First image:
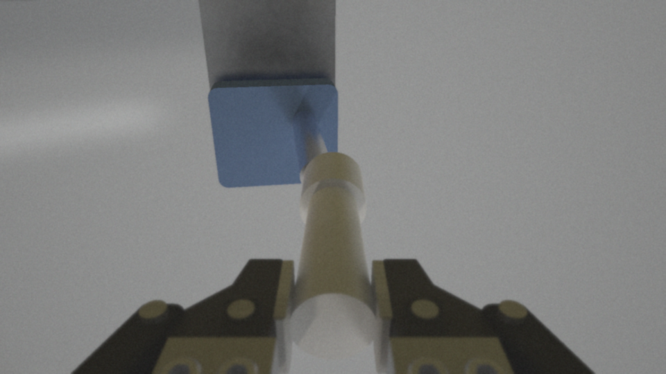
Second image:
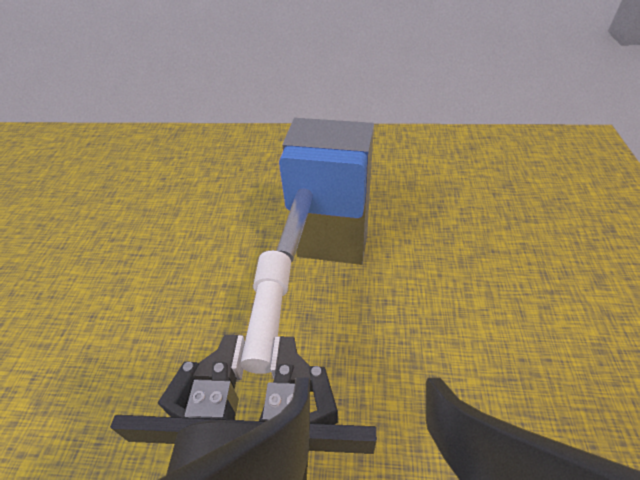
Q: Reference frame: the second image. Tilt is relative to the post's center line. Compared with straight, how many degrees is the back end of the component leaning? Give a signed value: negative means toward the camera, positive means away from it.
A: -2°
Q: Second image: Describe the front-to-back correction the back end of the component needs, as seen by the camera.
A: Leaning away from the camera
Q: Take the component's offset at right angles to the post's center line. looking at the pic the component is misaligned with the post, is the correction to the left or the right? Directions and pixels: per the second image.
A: to the right
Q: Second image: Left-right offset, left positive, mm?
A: 4.6 mm
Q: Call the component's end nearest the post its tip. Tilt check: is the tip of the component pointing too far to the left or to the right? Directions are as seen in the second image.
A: left
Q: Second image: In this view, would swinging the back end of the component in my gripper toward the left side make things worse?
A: No
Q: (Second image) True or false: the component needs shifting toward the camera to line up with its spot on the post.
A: True
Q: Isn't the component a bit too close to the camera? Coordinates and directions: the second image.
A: No
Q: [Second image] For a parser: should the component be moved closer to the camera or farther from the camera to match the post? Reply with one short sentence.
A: It should be moved closer to the camera.
